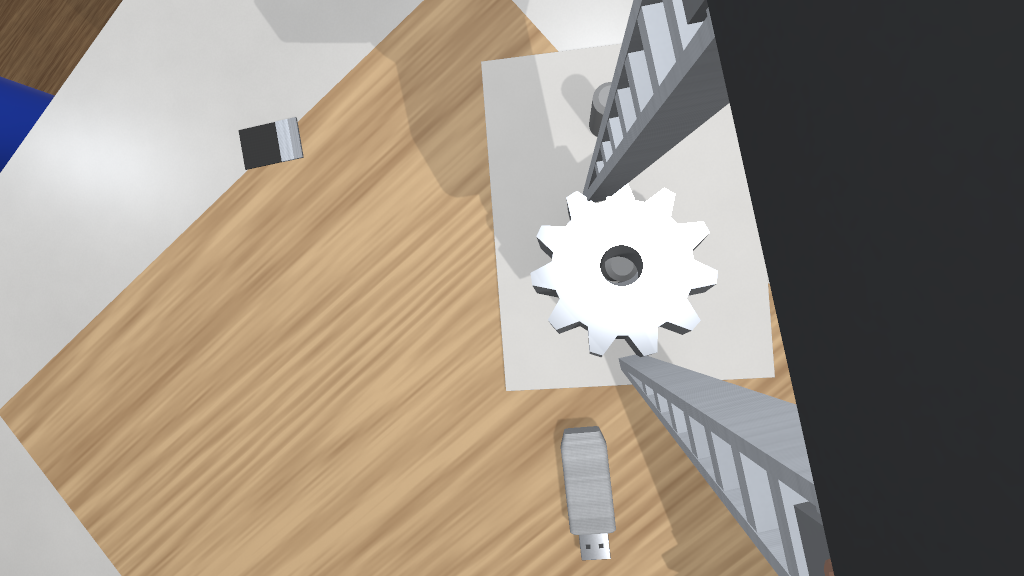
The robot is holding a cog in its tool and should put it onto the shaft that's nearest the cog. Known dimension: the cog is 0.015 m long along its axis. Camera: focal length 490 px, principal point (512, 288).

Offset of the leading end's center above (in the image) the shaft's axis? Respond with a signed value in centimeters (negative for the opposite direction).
-0.4
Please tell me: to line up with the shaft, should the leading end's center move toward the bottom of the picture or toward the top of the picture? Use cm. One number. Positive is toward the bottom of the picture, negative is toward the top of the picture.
-0.4
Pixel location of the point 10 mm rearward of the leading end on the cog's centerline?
(620, 269)
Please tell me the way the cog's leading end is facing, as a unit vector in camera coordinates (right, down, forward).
[0.15, 0.18, 0.97]
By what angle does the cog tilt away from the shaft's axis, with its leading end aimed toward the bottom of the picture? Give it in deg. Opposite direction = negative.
+11
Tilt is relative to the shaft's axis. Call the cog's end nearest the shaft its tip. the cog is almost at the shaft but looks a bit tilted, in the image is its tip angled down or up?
its tip is angled down.
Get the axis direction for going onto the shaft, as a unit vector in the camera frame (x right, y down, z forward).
[0.11, -0.01, 0.99]
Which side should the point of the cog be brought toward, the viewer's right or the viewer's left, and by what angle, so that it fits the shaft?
The viewer's left, 2°
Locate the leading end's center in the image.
(618, 275)
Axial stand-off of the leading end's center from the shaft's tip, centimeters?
Hard to tell from nearly end-on: probably 0 to 1.5 cm. A look from the side would settle it.
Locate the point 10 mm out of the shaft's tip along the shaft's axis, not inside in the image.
(625, 263)
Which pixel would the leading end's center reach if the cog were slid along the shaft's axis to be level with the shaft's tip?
(616, 275)
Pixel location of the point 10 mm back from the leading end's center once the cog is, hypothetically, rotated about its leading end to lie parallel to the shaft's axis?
(621, 274)
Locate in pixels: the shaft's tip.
(622, 264)
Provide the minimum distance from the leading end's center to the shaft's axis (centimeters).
0.4 cm
